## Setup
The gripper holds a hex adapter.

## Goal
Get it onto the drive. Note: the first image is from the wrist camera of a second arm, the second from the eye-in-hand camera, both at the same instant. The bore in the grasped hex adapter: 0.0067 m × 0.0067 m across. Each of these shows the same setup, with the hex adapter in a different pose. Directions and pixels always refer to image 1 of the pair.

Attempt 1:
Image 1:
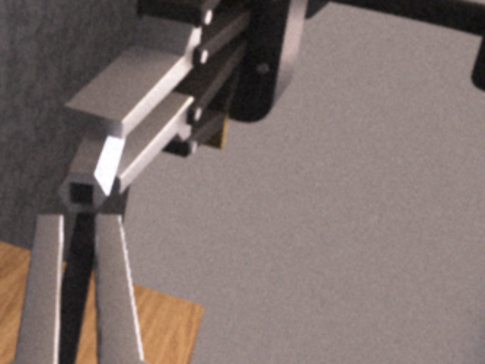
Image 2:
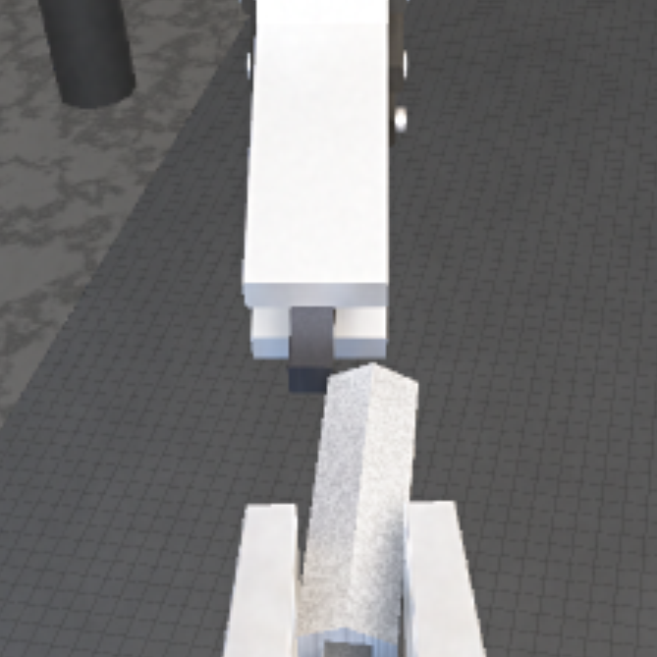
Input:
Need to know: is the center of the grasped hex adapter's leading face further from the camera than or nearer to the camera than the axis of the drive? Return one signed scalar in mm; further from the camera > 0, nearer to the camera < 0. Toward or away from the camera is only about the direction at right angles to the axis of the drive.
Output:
-8

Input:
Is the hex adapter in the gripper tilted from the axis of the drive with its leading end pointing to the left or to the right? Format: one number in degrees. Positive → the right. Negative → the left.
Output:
-4
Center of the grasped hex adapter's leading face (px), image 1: [81, 193]
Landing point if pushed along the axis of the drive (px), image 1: [81, 195]
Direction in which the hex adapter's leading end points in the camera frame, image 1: [-0.19, 0.43, -0.88]

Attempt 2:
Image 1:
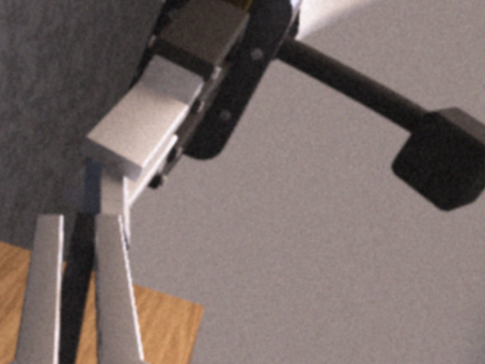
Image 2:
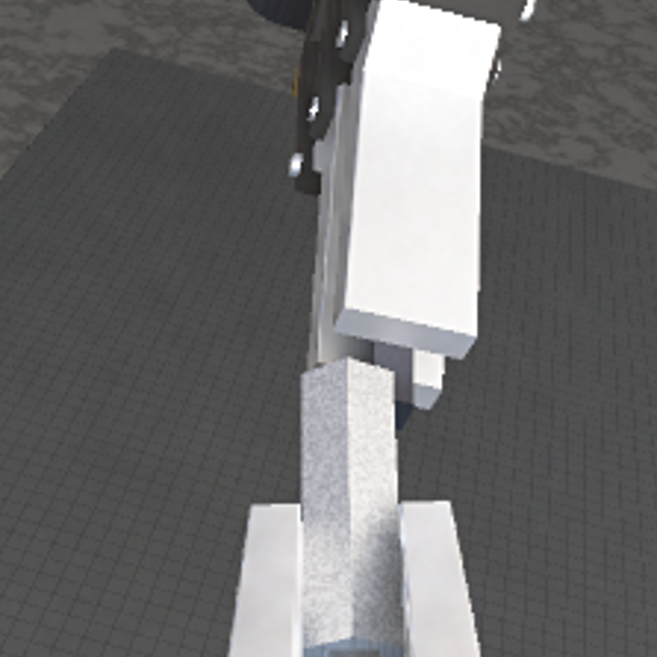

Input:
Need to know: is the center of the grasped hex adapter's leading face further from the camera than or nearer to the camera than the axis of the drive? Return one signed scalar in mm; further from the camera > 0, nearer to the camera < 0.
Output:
7

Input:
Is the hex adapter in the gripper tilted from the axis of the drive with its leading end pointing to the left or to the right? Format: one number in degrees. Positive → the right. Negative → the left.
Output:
6
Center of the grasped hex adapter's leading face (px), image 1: [105, 242]
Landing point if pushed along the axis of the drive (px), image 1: [105, 245]
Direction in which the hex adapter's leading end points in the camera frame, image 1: [-0.04, 0.56, -0.83]

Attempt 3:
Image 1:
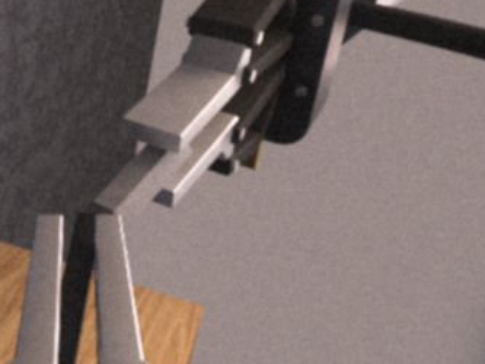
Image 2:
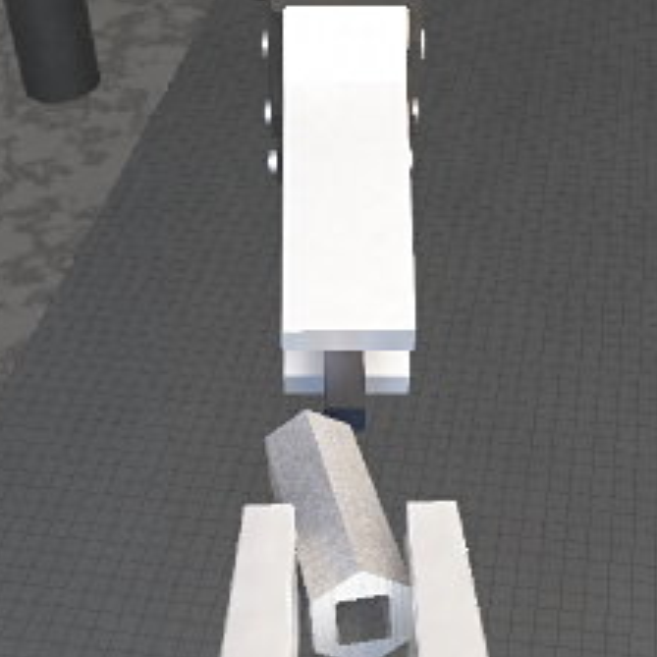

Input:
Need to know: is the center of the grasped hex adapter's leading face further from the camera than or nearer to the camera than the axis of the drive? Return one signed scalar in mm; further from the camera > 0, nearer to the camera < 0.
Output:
5

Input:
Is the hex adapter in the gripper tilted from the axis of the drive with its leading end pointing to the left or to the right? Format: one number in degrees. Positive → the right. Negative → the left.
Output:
-26
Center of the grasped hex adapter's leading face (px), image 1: [103, 221]
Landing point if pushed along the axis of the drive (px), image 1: [100, 238]
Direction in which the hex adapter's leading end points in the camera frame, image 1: [-0.58, 0.55, -0.61]

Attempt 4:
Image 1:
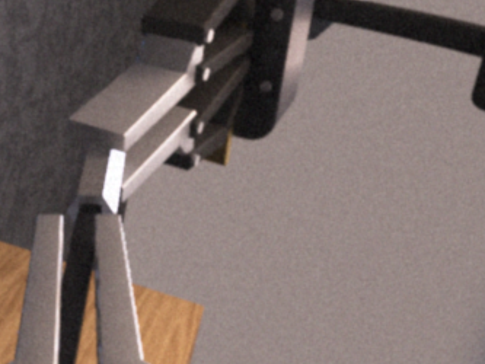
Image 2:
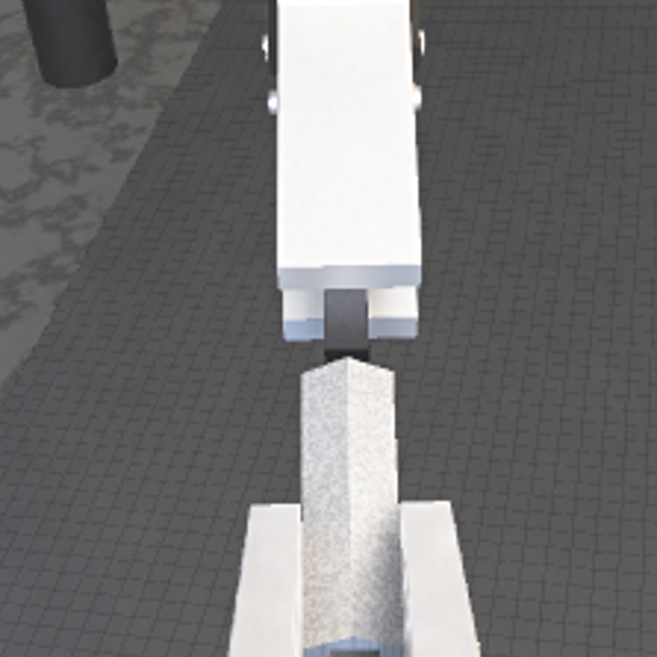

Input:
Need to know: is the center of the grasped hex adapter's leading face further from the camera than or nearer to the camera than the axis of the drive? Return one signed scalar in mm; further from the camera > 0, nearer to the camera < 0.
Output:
0

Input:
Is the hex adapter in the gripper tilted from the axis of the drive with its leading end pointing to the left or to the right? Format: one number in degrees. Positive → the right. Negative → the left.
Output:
0
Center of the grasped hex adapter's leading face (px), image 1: [90, 213]
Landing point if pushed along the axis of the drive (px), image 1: [88, 222]
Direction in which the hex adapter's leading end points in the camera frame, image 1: [-0.14, 0.50, -0.85]

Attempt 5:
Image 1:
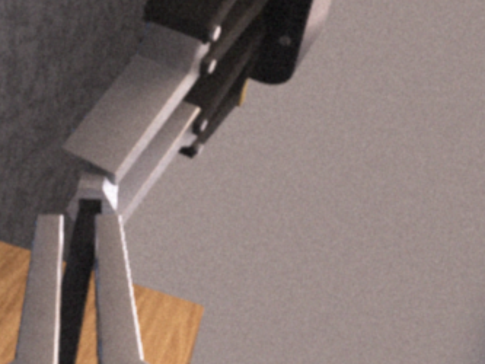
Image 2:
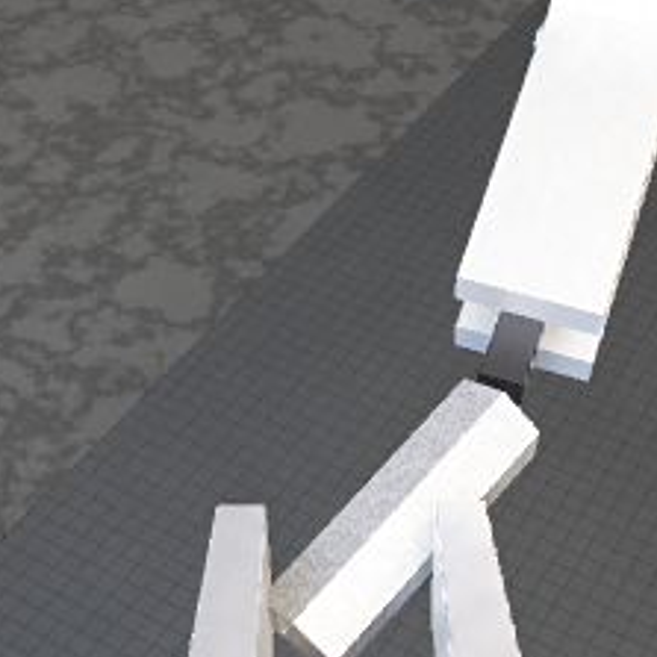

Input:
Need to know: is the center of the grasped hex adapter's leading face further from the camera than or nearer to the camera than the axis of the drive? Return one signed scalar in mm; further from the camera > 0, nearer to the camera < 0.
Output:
-1

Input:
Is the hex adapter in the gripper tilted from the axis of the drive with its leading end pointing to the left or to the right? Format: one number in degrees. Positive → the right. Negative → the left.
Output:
0
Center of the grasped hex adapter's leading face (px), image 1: [90, 210]
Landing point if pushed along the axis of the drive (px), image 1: [88, 218]
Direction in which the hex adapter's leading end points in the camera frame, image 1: [-0.07, 0.15, -0.99]
